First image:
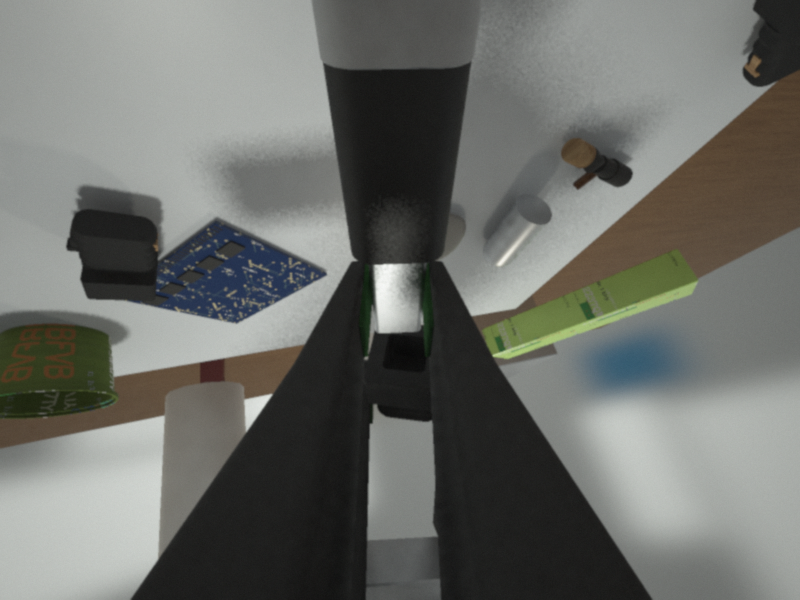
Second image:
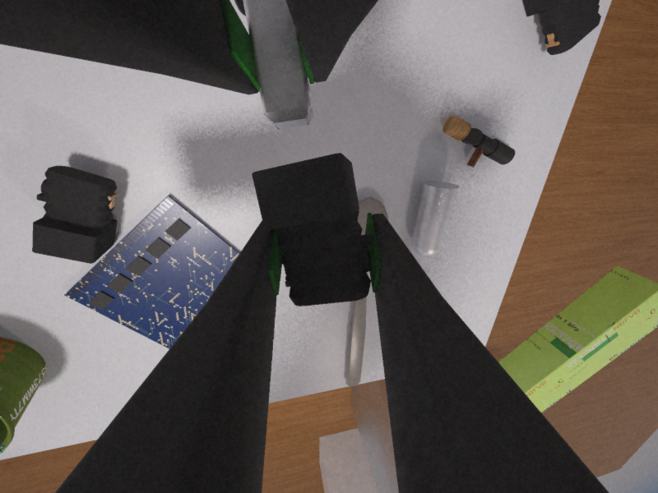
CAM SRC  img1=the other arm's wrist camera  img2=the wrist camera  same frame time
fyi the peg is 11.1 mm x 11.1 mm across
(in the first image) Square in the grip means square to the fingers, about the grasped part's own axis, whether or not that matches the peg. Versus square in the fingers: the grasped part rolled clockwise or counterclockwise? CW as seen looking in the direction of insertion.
Counterclockwise

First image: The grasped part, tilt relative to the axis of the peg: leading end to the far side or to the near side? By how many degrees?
3 deg to the far side

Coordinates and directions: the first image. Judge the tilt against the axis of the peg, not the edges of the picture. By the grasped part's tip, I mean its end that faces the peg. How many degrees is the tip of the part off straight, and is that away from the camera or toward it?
3°, away from the camera

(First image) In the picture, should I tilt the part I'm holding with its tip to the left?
No

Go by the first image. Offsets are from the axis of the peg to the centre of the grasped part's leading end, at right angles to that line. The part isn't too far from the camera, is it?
No, it isn't.

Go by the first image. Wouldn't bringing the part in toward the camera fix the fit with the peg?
No

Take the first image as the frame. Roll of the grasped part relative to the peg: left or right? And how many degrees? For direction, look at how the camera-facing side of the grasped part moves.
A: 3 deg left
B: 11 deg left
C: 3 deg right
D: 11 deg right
B

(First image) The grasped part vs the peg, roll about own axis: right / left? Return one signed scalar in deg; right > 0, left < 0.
-11
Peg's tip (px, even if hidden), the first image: (397, 318)
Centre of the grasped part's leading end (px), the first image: (405, 352)
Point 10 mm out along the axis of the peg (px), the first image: (397, 339)
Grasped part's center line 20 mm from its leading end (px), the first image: (407, 387)
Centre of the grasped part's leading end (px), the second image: (306, 166)
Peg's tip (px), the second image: (291, 124)
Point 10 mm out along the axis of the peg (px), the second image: (298, 166)
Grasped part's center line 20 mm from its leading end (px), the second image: (322, 247)
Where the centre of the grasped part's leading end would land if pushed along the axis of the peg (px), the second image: (299, 119)
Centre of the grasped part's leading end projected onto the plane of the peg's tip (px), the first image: (406, 330)

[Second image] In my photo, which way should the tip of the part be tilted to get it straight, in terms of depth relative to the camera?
Toward the camera

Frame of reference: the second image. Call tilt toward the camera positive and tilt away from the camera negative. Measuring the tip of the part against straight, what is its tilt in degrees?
-3°

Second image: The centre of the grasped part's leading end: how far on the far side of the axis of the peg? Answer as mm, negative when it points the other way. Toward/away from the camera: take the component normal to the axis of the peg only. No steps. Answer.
-4.0

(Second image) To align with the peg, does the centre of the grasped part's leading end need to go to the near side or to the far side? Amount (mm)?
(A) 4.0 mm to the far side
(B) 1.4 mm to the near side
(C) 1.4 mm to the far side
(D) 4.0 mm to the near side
A

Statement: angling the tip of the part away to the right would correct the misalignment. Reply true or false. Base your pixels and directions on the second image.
true

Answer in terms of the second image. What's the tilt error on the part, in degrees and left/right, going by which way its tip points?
2° left
